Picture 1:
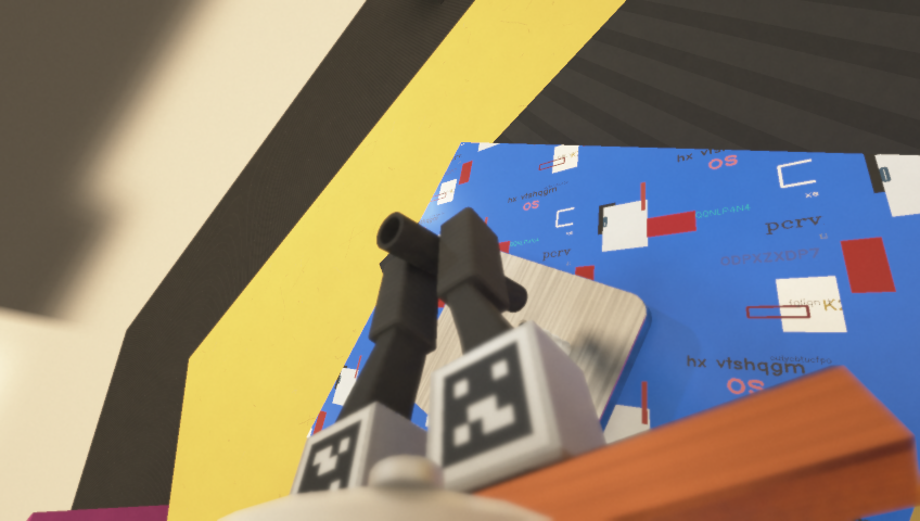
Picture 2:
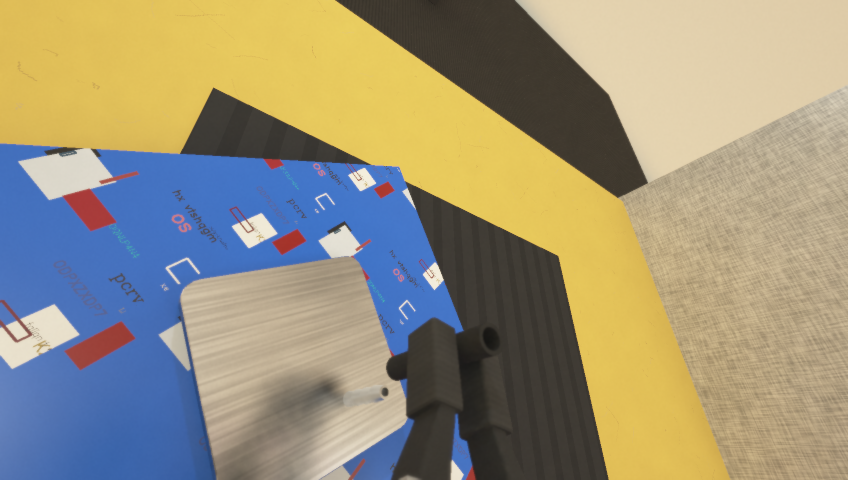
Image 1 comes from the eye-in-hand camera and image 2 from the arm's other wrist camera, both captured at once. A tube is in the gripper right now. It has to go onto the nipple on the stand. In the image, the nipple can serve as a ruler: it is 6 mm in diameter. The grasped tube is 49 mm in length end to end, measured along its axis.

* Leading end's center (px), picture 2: (396, 368)
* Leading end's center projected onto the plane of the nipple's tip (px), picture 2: (394, 368)
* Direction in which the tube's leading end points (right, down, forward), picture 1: [0.64, 0.37, 0.67]
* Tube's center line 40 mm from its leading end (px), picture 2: (468, 345)
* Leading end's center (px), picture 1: (515, 298)
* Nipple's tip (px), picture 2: (385, 392)
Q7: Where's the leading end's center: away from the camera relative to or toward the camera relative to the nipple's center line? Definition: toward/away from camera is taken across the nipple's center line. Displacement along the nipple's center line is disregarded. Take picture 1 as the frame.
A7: Away
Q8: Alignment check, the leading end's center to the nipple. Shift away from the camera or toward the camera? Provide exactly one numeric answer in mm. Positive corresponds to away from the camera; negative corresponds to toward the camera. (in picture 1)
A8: -6
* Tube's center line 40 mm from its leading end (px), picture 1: (421, 247)
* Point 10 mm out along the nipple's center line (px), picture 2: (400, 388)
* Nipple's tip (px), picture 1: (522, 327)
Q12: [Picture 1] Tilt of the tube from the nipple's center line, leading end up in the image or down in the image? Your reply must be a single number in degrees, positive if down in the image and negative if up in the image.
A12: -2
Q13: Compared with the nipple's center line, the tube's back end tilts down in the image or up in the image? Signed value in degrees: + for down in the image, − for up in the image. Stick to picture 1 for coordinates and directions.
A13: 2
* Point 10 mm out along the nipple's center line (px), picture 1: (503, 317)
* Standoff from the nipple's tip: 1 mm
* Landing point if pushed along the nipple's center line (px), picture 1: (517, 300)
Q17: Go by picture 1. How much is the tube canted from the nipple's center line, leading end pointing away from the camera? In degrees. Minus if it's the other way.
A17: -1
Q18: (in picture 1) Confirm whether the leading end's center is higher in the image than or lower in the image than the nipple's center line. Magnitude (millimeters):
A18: Higher, 6 mm
